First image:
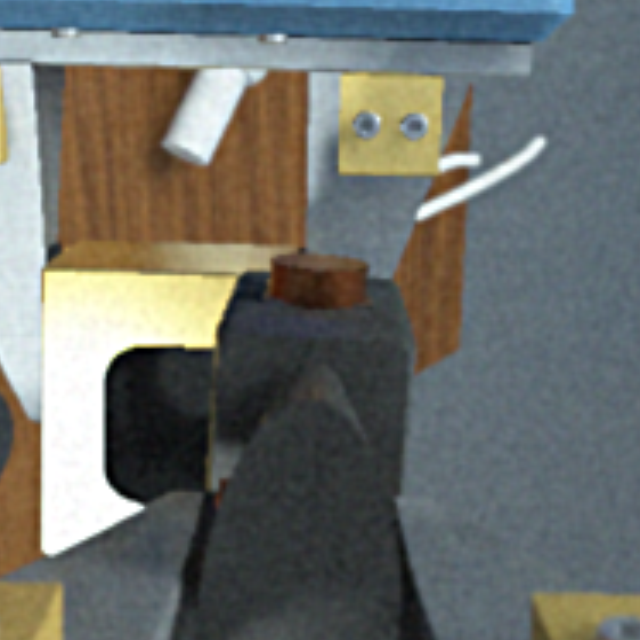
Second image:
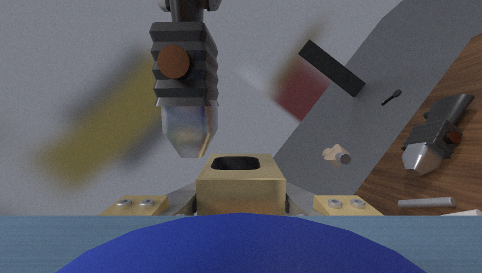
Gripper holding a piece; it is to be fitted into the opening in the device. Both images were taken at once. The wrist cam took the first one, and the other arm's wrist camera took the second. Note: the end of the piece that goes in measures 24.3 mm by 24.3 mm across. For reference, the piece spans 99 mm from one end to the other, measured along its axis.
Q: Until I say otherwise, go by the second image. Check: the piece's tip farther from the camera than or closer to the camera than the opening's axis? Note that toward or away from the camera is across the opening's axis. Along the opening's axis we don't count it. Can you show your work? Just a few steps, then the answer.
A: The second image: leading end at (193, 155), opening at (236, 162)
The first image: leading end at (313, 355), opening at (183, 426)
Let g be the gap along the axis, d the offset away from the second image's camera, and s the offset to the right in the second image
s ≈ -23.9 mm
In the second image it looks 3.9 mm out along the axis: 0.96 g + 0.28 d + 0.03 s = 3.9
In the first image it looks -18.2 mm out along the axis: 0.31 g + 0.84 d + 0.44 s = -18.2
Solving: g = 8.4 mm, d = -12.2 mm
Answer: Closer
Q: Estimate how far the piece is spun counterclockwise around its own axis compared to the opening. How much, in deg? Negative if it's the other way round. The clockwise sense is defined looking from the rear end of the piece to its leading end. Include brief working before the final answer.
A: Across its leading end, its midline runs from (183, 155) to (203, 155)
Matched to the opening, that would run from (182, 155) to (203, 155)
So it's rolled about 2° clockwise
Answer: -2
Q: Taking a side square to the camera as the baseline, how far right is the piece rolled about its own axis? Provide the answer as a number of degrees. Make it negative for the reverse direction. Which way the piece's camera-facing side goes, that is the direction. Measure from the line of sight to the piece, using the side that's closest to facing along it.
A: -16
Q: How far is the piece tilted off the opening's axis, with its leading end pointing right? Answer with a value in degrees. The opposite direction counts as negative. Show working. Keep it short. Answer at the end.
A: Leading end at (193, 155)
50 mm back along its center line: (189, 56)
If it were straight, that would be at (189, 56)
The difference has a component of 0.0 px left
At about 2.09 px/mm, that's 0.0 / 2.09 = 0.0 mm
Its rear end leans asin(0.0 / 50) = 0° that way
Answer: 0
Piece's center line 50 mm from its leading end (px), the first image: (308, 453)
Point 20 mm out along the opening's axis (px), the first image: (168, 464)
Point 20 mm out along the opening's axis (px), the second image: (235, 129)
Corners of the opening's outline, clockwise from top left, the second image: (216, 156), (256, 156), (261, 169), (209, 169)
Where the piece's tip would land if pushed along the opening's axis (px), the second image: (193, 170)
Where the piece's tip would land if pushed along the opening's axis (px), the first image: (314, 343)
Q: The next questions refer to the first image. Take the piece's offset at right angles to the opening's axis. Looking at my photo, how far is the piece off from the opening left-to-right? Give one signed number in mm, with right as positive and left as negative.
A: +18.3 mm
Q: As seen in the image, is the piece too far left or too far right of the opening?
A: Too far right
